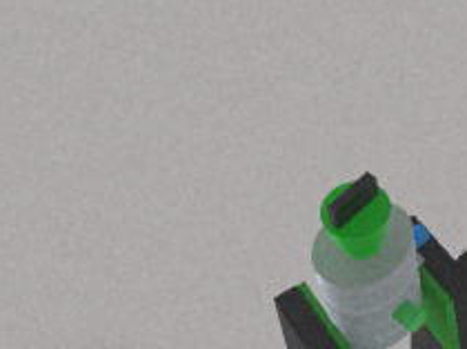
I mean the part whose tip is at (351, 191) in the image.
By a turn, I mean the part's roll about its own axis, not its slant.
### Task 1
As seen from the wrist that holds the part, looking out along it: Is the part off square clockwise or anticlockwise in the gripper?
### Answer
clockwise
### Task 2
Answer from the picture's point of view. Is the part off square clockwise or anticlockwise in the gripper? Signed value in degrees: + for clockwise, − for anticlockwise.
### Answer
-14
